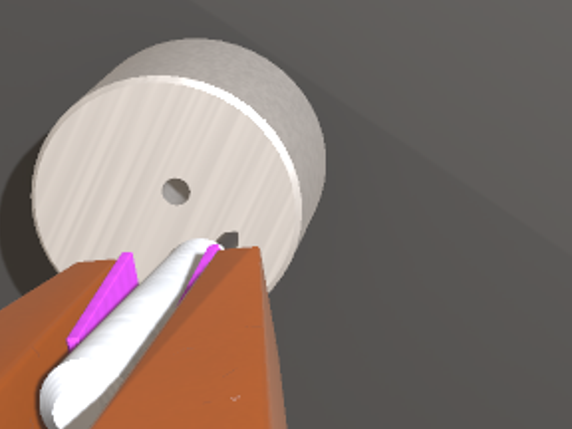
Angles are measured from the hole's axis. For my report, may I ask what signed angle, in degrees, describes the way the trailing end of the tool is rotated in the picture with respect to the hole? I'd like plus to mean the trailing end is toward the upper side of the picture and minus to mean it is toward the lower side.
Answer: +6.6°
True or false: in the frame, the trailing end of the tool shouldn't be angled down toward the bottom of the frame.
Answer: False
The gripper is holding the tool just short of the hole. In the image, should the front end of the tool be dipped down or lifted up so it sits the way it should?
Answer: up
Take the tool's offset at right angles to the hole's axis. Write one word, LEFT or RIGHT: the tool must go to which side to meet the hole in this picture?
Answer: LEFT
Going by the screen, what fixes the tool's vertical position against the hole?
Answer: Bring it higher
